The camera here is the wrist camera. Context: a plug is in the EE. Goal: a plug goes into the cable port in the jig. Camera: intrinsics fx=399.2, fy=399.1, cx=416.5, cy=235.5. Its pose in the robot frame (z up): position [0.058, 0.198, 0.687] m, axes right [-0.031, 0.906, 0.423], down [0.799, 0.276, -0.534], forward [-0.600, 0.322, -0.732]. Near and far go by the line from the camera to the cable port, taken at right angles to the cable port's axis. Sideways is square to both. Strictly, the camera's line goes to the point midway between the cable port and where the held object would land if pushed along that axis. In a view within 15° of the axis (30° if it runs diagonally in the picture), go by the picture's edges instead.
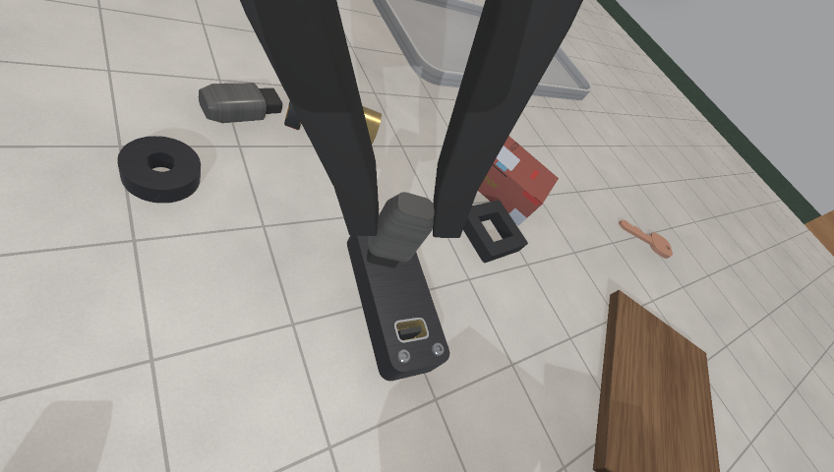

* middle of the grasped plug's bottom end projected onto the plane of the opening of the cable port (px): [373, 270]

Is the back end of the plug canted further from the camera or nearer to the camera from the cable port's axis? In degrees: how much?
nearer, 1°
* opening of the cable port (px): [411, 329]

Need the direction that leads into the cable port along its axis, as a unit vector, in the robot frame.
[0.00, 0.00, -1.00]

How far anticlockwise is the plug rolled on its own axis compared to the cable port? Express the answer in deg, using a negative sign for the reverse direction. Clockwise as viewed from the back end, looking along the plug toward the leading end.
-19

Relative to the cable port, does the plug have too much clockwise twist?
Yes.
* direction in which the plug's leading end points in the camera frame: [-0.39, 0.54, 0.75]

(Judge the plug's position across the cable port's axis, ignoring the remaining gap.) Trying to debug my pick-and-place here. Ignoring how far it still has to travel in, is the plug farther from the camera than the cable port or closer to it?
Farther

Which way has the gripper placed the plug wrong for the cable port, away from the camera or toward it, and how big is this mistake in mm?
Away from the camera, 8.4 mm.
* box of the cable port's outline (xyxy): [396, 319, 426, 340]

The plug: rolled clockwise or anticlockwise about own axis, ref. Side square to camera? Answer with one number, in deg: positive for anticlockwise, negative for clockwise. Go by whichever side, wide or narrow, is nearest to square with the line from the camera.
25

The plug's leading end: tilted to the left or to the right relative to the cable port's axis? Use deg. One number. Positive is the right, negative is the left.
1
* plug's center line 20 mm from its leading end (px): [399, 230]

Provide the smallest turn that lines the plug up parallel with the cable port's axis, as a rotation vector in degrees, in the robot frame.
[-2, 0, 0]
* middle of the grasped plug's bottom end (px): [381, 258]

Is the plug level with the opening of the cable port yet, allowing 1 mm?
no
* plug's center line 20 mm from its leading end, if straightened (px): [401, 230]
